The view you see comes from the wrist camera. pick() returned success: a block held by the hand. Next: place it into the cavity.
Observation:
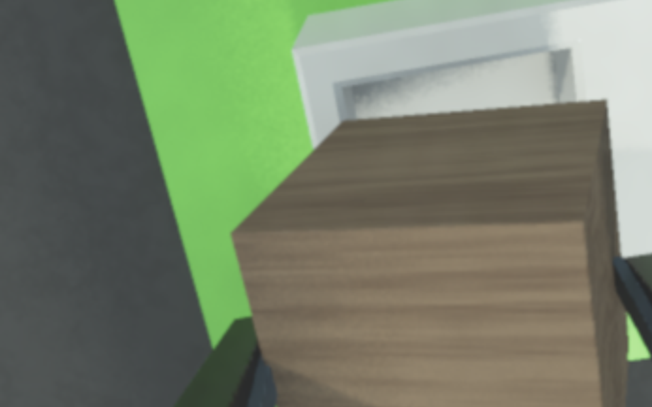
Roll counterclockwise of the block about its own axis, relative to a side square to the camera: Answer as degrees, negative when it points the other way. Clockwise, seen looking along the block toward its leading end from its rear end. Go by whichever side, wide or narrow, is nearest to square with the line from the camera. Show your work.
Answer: Across its leading end, its midline runs from (366,235) to (619,227)
Square to the camera, that would run from (369,182) to (608,282)
So it's rolled about 28° counterclockwise
=> 28
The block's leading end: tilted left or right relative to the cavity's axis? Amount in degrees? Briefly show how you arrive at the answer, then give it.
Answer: Leading end at (486,231)
50 mm back along its center line: (431,364)
If it were straight, that would be at (520,356)
The difference has a component of 88.2 px left
At about 6.06 px/mm, that's 88.2 / 6.06 = 14.6 mm
Its rear end leans asin(14.6 / 50) = 17° that way, so its leading end points right
=> right, 17°
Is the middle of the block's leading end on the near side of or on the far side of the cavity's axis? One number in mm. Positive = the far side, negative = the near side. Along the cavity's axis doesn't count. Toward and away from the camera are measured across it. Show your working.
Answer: Leading end at (486,231), cavity at (472,177)
Gap along the axis ≈ 34.1 mm
Pushed straight in, it lands at (471,176)
Its miss has a component of 0.8 px to the near side
Scale that way ≈ 3.67 px/mm
Offset = 0.8 / 3.67 = 0.2 mm
=> -0.2
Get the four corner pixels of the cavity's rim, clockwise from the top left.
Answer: (341,89), (573,49), (594,259), (382,292)
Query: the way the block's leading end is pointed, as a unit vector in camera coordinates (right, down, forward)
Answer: [0.29, -0.38, 0.88]
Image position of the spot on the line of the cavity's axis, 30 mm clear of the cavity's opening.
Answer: (485,224)
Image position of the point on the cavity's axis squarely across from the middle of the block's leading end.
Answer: (487,232)
